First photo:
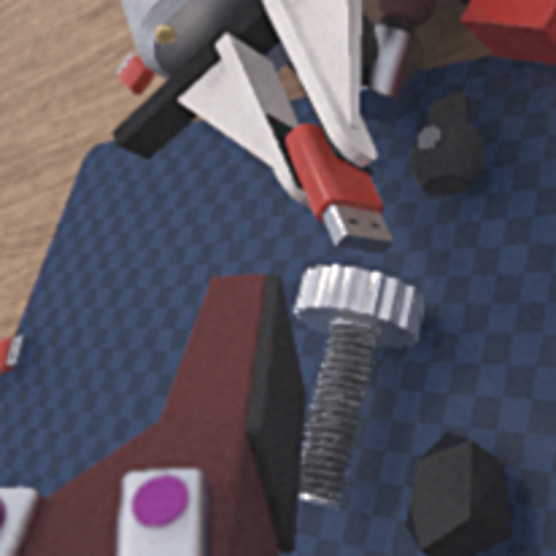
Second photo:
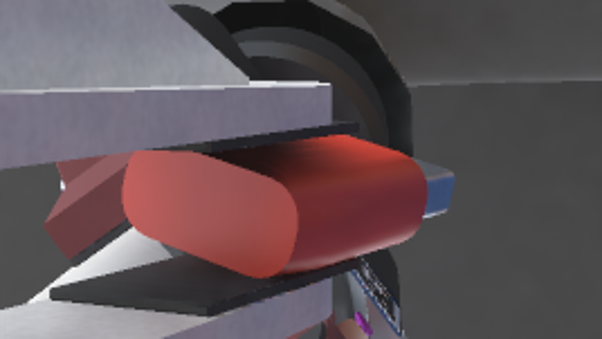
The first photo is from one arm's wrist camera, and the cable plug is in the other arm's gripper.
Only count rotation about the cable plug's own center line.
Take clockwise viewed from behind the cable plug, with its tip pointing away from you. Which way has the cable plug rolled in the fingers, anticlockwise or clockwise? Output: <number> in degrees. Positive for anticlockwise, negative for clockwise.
-14
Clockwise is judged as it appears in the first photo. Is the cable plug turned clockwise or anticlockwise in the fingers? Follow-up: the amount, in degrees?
anticlockwise, 14°
